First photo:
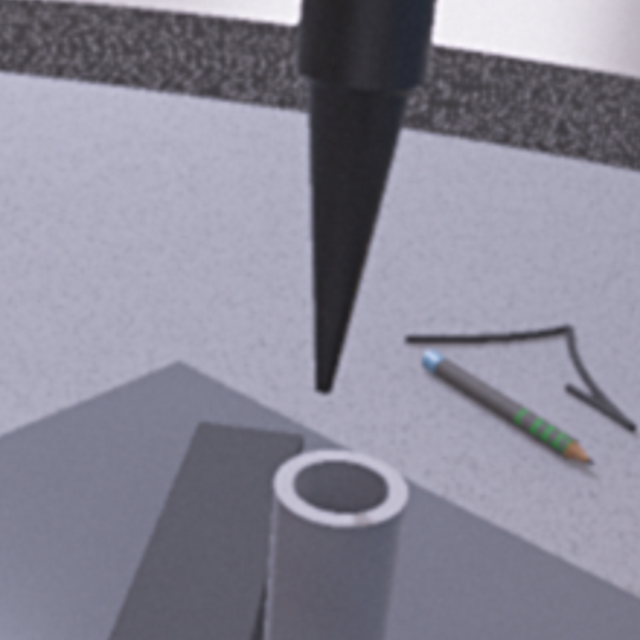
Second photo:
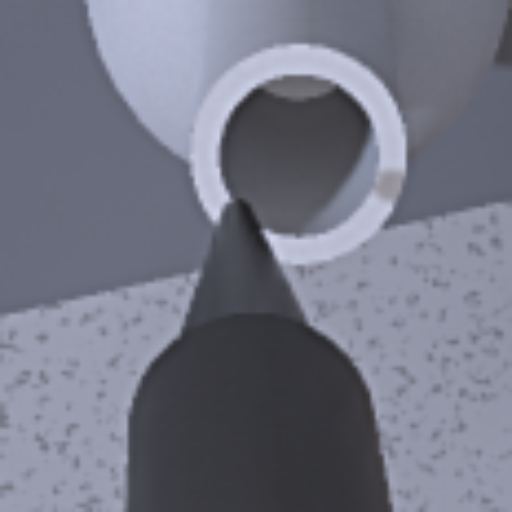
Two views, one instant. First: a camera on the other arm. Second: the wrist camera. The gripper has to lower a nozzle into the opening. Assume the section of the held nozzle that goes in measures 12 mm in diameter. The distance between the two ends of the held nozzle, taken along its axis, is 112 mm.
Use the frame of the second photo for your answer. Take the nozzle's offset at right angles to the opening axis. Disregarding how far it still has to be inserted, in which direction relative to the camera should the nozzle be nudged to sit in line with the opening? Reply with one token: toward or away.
toward
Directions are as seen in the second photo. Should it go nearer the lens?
Yes
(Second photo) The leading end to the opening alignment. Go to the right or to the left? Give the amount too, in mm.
right, 4.6 mm
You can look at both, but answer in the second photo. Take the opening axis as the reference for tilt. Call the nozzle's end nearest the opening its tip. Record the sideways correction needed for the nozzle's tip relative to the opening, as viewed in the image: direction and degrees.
Right, 2.5°
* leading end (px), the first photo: [323, 389]
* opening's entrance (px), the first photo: [341, 486]
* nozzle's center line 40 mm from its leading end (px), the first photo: [359, 81]
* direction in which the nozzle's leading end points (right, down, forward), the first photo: [-0.09, 0.87, 0.49]
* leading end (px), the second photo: [237, 214]
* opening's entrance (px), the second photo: [298, 157]
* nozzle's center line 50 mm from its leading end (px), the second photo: [256, 495]
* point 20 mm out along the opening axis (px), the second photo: [299, 240]
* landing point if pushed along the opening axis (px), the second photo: [240, 165]
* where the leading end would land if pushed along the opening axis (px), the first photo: [316, 470]
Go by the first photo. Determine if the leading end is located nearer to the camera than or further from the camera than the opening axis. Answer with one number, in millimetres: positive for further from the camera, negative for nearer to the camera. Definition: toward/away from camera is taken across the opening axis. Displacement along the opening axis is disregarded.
+3.2
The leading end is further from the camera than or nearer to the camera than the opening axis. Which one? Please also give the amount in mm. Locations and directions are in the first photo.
further, 3.2 mm
